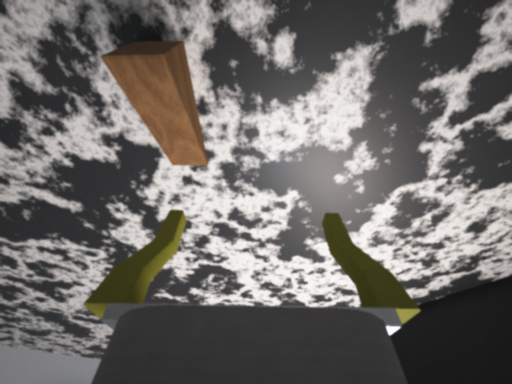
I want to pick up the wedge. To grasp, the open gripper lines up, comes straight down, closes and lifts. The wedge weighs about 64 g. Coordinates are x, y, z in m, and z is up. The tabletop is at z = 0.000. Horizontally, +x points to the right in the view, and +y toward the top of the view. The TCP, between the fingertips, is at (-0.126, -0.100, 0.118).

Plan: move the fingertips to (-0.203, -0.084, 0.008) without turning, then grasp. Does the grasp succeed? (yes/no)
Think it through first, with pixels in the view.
Open fingertips: (122, 105) and (209, 107)
Their height above the table: 0.008 m
Way in: clear.
The fingers overlap it by 0.024 m from their tips.
Width at the pads: 0.037 m
Once gripped, the pads press on it head-on.
Weight: about 64 g
Center of mass: (167, 102), 0.007 m horizontally from the middle of where it's gripped
The pads can hold that.
Answer: yes
